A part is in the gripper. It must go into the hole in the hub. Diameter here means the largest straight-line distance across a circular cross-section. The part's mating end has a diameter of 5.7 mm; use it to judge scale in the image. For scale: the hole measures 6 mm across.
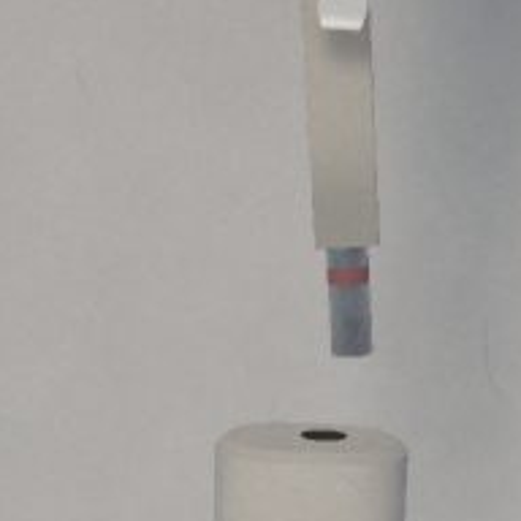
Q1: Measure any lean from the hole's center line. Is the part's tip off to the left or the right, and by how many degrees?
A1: The right, 5°
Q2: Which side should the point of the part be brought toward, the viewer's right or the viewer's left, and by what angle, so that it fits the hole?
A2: The viewer's left, 5°
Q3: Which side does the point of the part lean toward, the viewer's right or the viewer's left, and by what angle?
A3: The viewer's right, 5°
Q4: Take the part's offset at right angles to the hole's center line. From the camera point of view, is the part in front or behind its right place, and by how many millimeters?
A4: Behind, 18.2 mm
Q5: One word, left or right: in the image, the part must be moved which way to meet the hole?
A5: left
